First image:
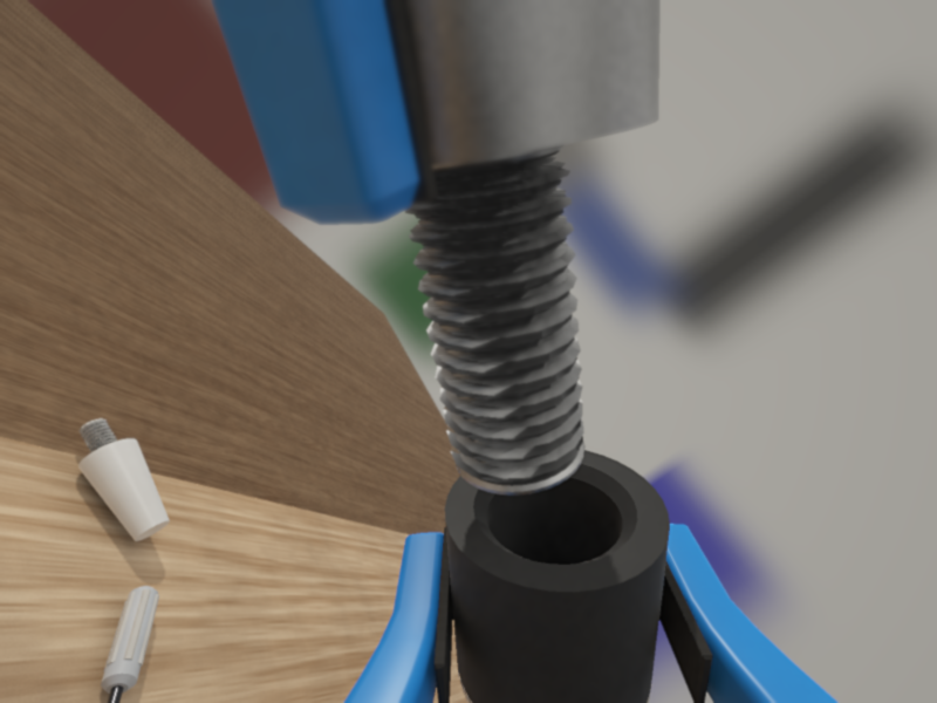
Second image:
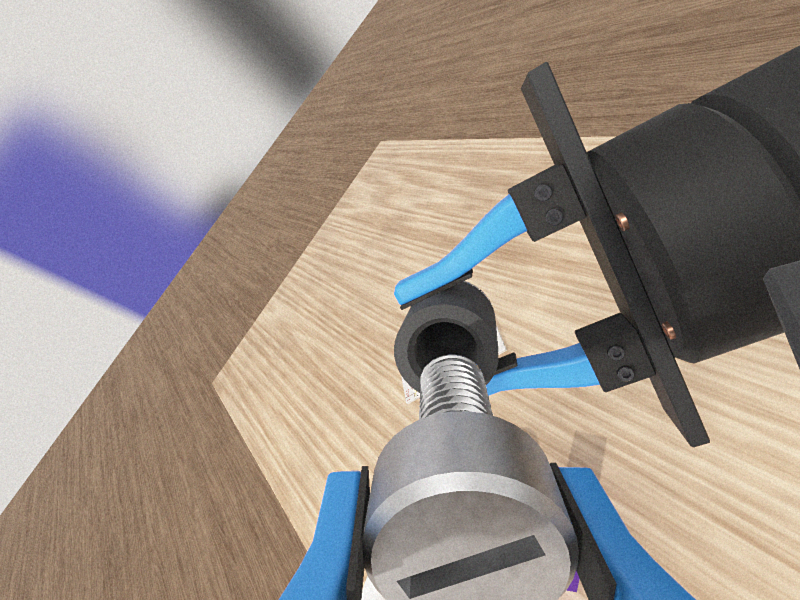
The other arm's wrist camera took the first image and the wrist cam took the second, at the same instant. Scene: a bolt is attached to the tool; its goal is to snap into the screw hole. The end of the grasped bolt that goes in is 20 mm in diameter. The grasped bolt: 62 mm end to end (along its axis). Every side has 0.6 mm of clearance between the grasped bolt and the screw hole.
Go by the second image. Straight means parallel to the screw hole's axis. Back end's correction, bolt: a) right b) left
b

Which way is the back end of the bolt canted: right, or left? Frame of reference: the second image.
It's canted right.

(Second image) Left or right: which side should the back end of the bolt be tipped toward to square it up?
Left

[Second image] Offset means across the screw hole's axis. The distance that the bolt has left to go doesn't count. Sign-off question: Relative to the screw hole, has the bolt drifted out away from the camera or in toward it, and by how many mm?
Out away from the camera, 4.1 mm

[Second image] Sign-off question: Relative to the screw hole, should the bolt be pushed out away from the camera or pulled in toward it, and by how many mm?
In toward the camera, 4.1 mm

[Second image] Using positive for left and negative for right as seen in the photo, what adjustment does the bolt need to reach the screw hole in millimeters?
+3.5 mm

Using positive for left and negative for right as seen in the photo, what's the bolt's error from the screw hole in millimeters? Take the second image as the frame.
-3.5 mm

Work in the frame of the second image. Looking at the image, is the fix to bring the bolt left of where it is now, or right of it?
The fix is to bring it left.

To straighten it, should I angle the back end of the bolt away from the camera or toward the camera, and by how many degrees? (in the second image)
Toward the camera, 2 degrees
